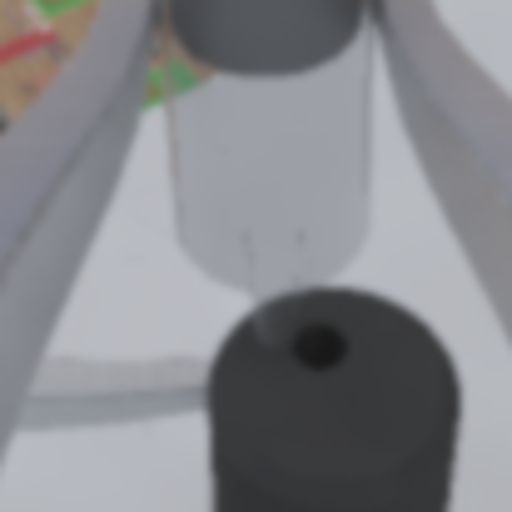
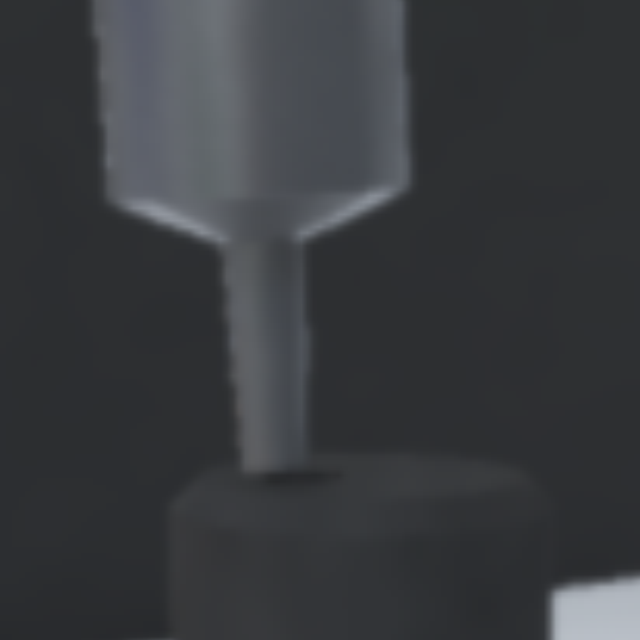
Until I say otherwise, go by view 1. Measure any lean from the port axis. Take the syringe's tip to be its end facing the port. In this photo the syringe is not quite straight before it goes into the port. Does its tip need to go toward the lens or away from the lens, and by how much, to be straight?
Away from the lens, 3°

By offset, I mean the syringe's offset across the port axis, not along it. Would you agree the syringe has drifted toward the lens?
No

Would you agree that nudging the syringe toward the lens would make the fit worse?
No

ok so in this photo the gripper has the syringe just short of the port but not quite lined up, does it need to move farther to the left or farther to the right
farther to the right
